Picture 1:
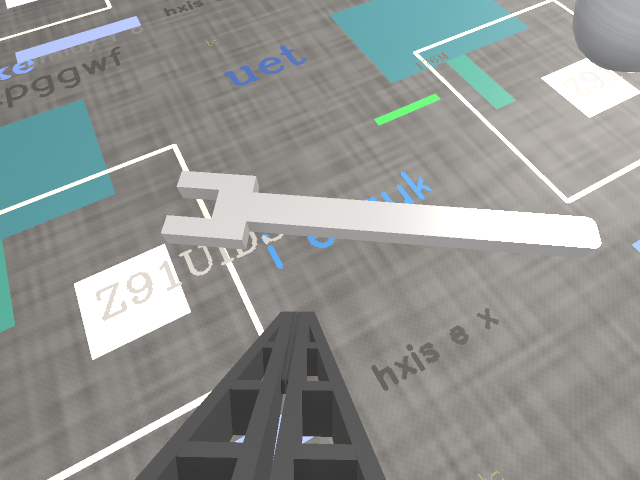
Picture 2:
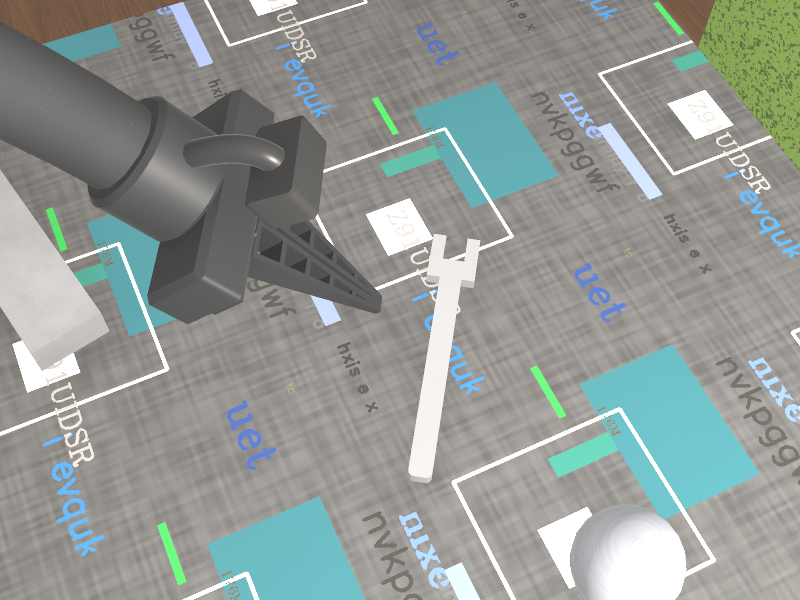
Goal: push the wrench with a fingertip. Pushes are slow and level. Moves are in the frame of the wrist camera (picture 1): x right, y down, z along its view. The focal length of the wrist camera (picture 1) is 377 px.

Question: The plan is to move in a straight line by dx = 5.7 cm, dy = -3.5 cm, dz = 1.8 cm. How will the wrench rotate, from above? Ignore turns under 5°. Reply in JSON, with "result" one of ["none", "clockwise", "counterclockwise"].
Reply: {"result": "counterclockwise"}

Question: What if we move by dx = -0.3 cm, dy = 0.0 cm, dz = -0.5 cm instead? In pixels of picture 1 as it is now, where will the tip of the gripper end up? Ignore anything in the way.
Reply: (289, 320)

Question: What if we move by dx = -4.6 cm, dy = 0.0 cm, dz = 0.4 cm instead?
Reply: (169, 315)

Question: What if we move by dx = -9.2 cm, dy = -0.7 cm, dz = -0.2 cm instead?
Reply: (24, 298)

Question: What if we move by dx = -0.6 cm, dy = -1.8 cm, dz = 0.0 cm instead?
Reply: (280, 265)
